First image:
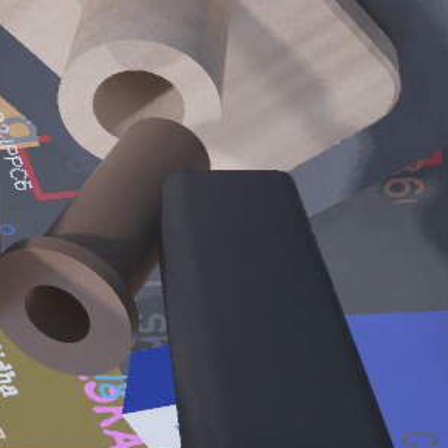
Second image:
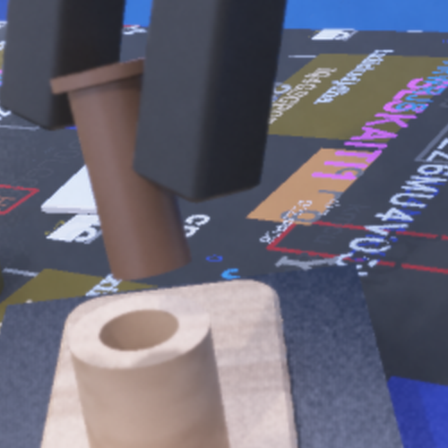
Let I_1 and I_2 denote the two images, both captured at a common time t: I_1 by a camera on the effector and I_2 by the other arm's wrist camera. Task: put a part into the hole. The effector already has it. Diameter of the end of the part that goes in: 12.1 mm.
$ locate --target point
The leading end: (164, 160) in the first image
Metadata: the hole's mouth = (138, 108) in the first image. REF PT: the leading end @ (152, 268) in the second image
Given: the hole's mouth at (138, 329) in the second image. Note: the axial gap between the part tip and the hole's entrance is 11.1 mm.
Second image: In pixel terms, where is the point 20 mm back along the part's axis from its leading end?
(120, 137)
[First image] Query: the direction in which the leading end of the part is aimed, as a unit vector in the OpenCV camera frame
[0.42, -0.53, 0.74]
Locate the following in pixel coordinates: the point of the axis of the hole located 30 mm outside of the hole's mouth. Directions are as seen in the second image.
(105, 148)
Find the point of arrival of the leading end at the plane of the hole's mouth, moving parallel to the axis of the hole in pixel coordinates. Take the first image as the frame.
(172, 104)
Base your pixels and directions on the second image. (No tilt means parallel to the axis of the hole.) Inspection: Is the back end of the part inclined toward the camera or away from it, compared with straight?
The back end is inclined 17° away from the camera.
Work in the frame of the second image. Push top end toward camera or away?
toward
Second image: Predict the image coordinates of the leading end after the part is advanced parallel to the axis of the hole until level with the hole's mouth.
(164, 334)
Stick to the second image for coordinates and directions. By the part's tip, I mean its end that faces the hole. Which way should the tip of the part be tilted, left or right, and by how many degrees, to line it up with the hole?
Left, 4 degrees
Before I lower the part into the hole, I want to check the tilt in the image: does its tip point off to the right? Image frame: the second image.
Yes
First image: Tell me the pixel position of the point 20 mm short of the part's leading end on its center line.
(99, 253)
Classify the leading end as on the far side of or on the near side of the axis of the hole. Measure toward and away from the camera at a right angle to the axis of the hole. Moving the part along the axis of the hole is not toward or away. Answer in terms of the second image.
Near side
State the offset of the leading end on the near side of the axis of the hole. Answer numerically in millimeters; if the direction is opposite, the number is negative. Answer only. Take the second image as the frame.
3
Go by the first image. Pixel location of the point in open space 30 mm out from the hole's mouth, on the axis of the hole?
(106, 275)
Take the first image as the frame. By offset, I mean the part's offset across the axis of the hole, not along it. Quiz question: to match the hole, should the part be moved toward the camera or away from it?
Away from it
